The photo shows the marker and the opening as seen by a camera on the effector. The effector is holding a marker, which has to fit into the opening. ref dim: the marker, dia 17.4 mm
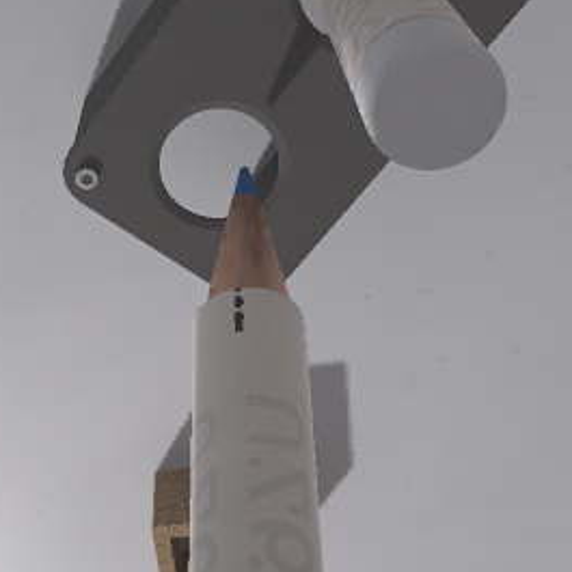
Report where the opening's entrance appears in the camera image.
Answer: (219, 167)
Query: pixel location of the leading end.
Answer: (244, 170)
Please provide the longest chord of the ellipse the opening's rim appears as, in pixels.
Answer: 120 px
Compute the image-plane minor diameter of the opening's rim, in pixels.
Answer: 110 px
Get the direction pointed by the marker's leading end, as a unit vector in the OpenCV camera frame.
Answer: [0.04, -0.71, 0.70]
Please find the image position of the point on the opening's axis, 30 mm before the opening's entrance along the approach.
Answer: (223, 239)
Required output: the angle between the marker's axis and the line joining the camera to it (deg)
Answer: 41 deg
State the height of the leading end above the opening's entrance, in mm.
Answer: 6.5 mm
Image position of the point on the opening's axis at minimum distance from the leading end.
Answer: (220, 181)
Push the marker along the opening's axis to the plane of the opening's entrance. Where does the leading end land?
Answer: (242, 156)
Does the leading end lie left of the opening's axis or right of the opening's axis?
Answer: Right
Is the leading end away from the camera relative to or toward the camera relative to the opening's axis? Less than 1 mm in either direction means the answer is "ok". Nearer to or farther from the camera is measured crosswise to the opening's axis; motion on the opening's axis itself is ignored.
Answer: Toward
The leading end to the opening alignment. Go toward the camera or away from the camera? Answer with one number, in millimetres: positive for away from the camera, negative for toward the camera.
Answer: 1.7
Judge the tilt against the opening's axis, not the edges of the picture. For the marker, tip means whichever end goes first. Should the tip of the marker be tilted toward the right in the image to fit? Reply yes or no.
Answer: no
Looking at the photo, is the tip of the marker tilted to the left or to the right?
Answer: To the right.
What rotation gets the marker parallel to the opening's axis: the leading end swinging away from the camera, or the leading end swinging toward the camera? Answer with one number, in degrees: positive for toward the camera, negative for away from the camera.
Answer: -18
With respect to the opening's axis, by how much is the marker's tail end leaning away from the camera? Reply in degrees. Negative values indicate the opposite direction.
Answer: 18
